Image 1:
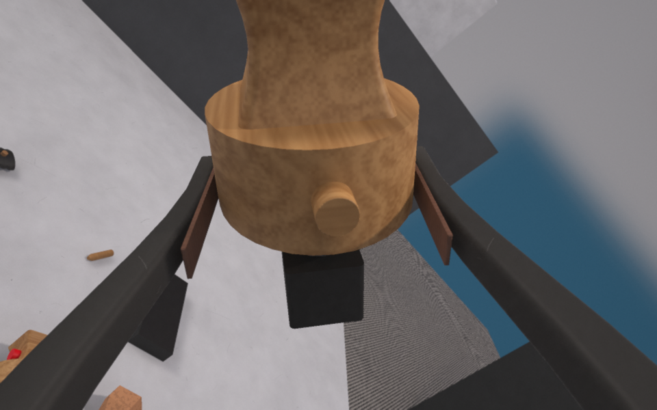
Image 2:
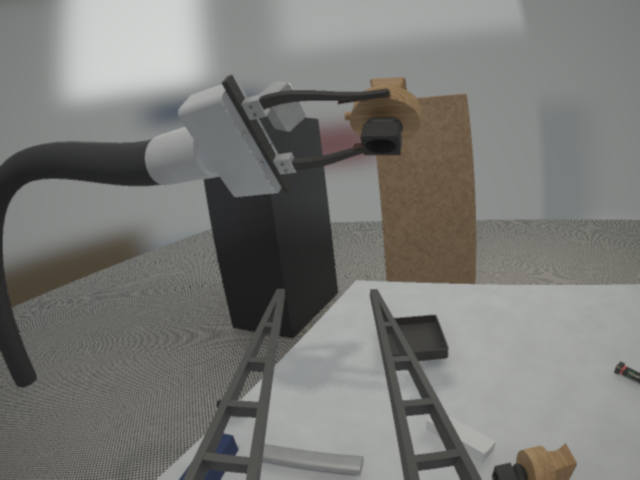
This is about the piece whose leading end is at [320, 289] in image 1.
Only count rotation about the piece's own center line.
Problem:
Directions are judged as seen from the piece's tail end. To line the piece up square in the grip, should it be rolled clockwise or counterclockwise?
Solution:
Clockwise
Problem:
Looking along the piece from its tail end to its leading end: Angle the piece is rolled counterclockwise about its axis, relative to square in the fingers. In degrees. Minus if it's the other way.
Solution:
6
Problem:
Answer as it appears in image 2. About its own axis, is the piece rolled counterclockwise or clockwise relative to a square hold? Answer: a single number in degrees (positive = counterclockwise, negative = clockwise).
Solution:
-6
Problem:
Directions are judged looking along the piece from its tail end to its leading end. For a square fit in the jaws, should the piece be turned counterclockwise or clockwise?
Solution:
Clockwise
